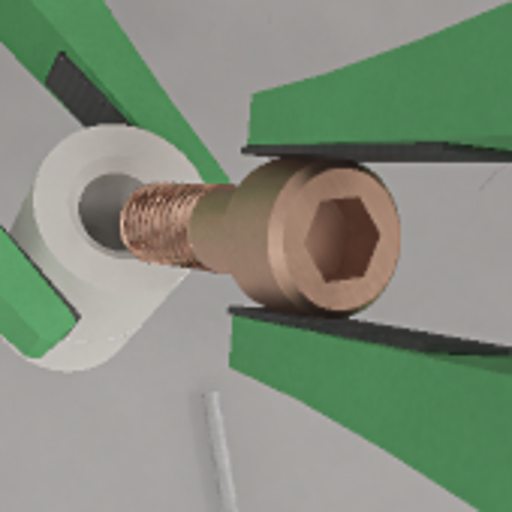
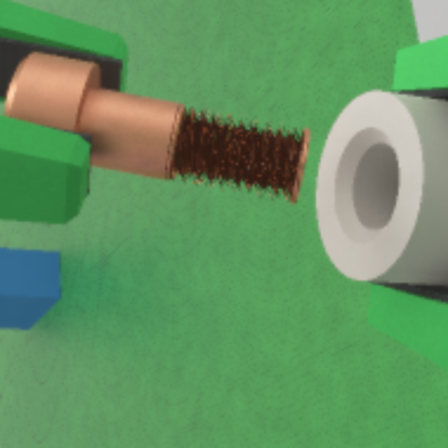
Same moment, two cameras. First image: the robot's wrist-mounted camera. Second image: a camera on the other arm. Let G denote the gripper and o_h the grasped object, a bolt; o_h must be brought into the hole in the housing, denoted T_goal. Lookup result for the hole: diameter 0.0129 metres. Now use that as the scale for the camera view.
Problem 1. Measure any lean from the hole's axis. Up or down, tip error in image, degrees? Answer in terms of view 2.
Down 5°

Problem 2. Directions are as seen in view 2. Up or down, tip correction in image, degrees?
Up 5°

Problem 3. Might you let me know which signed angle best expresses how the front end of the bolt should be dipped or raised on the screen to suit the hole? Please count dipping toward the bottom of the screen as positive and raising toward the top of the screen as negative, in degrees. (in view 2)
-5°

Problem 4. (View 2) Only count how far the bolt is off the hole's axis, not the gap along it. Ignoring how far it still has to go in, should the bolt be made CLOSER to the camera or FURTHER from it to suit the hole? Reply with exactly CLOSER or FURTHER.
CLOSER

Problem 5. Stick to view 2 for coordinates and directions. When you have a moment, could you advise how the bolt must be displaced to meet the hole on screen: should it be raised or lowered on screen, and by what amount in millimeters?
Lowered, 1.7 mm

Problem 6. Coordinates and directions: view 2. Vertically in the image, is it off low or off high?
High

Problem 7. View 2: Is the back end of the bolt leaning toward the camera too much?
No

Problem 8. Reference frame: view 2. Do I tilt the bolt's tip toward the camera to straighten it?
No.
